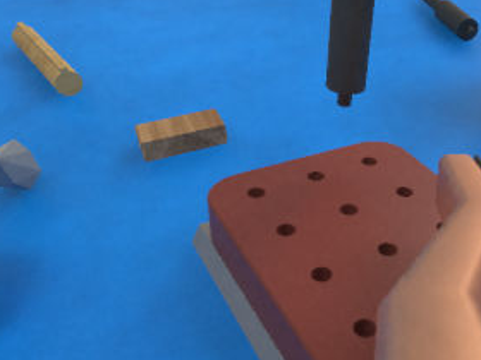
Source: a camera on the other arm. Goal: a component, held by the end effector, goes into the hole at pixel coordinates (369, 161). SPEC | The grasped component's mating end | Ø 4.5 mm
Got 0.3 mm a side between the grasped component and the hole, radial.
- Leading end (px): (344, 104)
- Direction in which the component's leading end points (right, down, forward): [-0.11, 0.84, 0.53]
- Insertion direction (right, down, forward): [-0.08, 0.84, 0.54]
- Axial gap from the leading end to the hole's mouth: 15 mm
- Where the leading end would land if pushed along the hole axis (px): (341, 146)

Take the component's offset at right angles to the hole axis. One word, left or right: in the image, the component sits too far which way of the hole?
left

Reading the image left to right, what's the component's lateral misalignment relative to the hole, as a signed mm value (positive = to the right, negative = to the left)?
-9 mm

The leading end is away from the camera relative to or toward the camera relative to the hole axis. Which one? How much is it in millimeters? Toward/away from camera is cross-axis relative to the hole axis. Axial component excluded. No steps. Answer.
Away, 8 mm

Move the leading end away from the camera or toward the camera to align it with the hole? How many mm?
Toward, 8 mm

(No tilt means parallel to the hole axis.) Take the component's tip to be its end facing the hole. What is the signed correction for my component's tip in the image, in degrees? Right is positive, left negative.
2°

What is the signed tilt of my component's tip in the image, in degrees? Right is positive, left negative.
-2°
